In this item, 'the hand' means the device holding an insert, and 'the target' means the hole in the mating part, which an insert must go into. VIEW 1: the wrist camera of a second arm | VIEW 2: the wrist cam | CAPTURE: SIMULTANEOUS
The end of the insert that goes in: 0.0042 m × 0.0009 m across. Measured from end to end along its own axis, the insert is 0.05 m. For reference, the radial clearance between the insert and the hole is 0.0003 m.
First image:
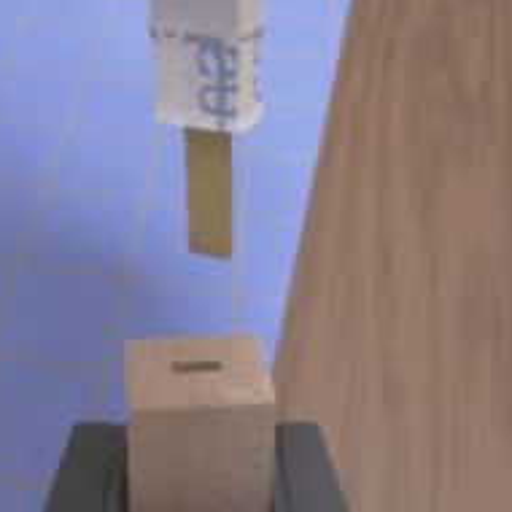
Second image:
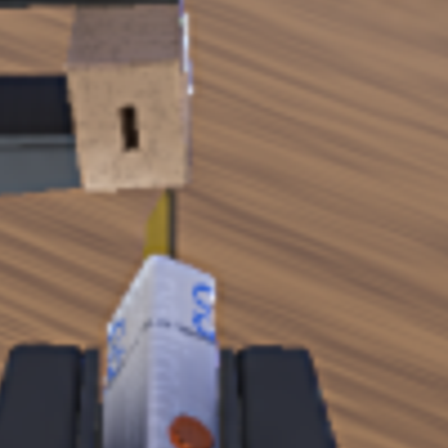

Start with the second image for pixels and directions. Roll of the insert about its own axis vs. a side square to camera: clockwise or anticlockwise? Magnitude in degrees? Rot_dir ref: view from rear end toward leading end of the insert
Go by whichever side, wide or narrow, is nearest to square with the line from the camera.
Clockwise, 26°
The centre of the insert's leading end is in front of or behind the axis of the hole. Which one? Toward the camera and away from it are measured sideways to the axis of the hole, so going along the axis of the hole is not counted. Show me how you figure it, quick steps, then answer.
The second image: leading end at (160, 207), hole at (129, 128)
The first image: leading end at (210, 254), hole at (196, 366)
Let g be the gap along the axis, d the offset away from the second image's camera, and s the offset to the right in the second image
s ≈ 3.1 mm
In the second image it looks 6.4 mm out along the axis: 0.53 g + 0.85 d - 0.02 s = 6.4
In the first image it looks 10.2 mm out along the axis: 0.78 g - 0.03 d + 0.63 s = 10.2
Solving: g = 10.6 mm, d = 1.0 mm
Answer: Behind
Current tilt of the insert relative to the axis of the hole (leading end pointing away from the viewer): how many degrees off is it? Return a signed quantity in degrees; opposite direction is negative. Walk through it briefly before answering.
If it were straight, the insert would be seen about 35° from end-on
It's seen about 33° from end-on
Its rear end leans 35 - 33 = 2° toward the viewer, so its leading end points away from the viewer
Answer: 2
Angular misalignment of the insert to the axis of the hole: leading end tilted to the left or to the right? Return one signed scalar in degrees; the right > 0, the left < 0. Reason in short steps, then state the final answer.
Leading end at (160, 207)
20 mm back along its center line: (159, 364)
If it were straight, that would be at (156, 371)
The difference has a component of 3.1 px to the right
At about 14.06 px/mm, that's 3.1 / 14.06 = 0.2 mm
Its rear end leans asin(0.2 / 20) = 1° that way, so its leading end points to the left
Answer: -1
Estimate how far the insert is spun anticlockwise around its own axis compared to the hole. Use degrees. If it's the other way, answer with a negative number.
-31
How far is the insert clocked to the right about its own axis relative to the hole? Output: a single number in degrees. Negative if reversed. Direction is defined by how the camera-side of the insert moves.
31
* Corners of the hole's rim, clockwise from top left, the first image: (171, 363), (221, 360), (223, 370), (172, 373)
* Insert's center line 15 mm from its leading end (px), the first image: (207, 102)
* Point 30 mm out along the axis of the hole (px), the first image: (199, 64)
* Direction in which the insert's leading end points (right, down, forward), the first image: [0.03, 0.92, 0.40]
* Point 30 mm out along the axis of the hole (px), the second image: (113, 352)
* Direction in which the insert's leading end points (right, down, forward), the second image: [0.01, -0.38, 0.93]
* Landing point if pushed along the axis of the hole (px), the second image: (162, 140)
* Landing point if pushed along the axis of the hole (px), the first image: (209, 346)
